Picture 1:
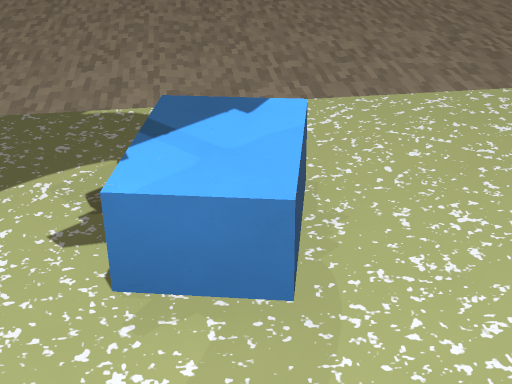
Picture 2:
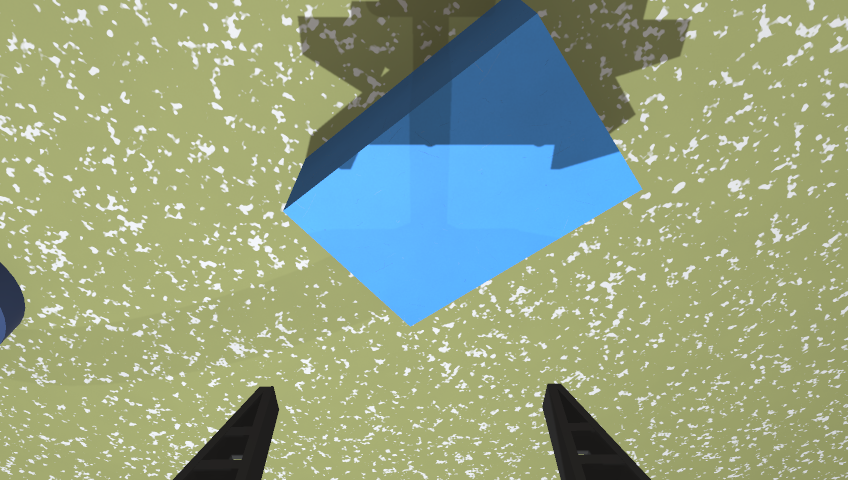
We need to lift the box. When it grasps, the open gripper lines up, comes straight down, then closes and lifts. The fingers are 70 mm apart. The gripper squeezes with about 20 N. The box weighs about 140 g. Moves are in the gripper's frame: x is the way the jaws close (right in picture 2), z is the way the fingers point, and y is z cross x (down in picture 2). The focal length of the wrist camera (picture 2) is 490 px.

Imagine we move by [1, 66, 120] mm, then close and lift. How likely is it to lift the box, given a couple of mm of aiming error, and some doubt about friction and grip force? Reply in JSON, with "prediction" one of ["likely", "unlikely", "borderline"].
{"prediction": "unlikely"}
